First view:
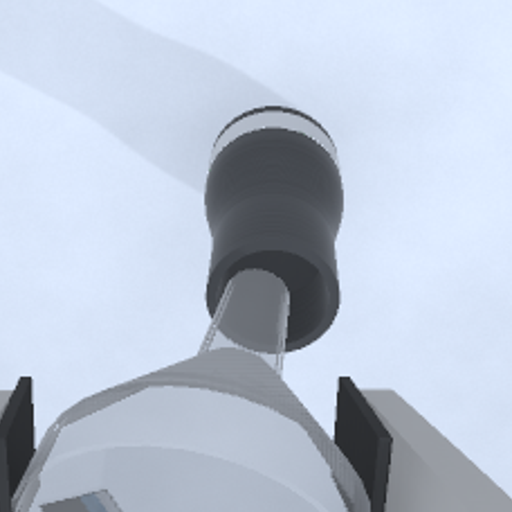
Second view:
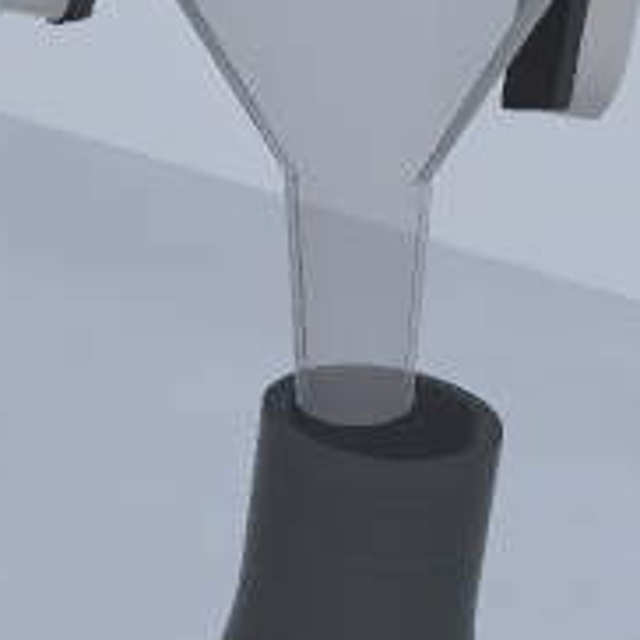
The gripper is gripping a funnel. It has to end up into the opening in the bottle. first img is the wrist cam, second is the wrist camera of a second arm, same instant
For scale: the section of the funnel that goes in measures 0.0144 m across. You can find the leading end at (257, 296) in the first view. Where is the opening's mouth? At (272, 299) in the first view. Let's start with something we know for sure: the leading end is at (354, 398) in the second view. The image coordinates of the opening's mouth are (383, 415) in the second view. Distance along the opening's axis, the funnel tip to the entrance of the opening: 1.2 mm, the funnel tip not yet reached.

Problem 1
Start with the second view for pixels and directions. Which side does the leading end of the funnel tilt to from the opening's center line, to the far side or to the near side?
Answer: Far side

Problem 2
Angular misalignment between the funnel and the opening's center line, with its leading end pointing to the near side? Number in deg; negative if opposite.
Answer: -3

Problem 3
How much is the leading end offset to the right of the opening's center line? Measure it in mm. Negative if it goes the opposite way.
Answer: -3.0

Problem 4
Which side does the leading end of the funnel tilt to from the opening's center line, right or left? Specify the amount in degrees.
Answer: Right, 6°
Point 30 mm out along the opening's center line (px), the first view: (270, 407)
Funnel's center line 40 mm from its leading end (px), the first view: (215, 453)
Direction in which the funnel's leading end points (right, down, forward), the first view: [0.25, -0.60, 0.76]
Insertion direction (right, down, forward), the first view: [0.13, -0.59, 0.80]
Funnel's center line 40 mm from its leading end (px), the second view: (361, 19)
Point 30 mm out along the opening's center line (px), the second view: (423, 132)
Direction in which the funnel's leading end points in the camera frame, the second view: [-0.02, 0.92, 0.39]
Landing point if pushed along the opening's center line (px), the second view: (353, 409)
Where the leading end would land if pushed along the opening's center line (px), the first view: (257, 293)

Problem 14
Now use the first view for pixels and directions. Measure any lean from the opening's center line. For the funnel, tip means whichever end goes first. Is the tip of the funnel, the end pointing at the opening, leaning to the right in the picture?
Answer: Yes

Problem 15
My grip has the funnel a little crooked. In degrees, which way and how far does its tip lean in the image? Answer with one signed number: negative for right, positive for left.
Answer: -7°

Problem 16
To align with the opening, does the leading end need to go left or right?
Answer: Right

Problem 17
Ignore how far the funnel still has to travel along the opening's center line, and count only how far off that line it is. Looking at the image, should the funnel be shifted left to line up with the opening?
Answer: No
